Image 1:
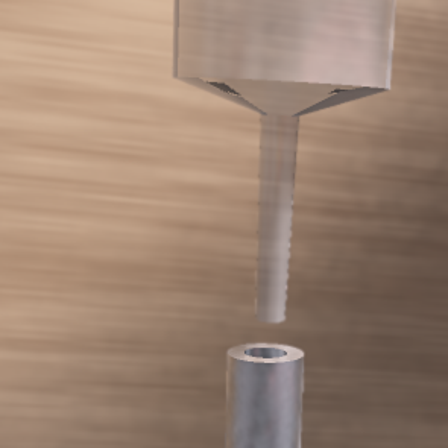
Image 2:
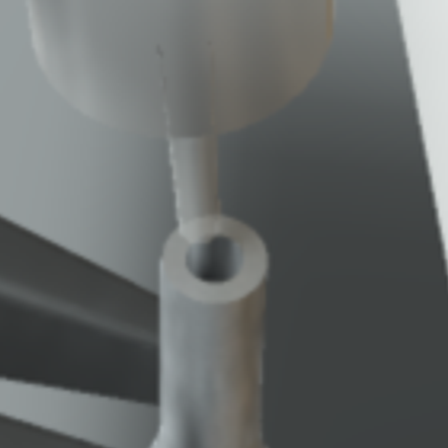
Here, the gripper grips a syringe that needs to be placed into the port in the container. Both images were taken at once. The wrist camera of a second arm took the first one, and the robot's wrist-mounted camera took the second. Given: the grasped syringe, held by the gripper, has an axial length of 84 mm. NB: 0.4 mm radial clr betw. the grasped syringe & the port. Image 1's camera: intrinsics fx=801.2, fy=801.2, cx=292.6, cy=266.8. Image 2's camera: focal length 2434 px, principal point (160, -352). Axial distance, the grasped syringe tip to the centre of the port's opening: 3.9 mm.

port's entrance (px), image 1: (265, 352)
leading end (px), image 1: (269, 318)
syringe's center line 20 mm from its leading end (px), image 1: (279, 123)
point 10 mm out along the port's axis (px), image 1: (268, 259)
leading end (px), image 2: (199, 227)
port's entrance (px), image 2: (214, 258)
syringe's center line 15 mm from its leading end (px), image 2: (189, 100)
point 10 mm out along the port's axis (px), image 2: (216, 177)
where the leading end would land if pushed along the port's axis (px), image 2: (198, 258)
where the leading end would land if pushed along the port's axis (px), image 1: (268, 355)

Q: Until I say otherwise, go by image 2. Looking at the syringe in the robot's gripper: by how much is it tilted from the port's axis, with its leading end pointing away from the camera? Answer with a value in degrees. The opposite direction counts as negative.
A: 0.1

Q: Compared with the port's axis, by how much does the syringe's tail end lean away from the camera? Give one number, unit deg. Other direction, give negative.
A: -0.1

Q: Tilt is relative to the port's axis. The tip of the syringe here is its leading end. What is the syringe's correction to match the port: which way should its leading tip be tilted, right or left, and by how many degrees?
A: Left, 3.4 degrees

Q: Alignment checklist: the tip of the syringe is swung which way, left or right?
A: right
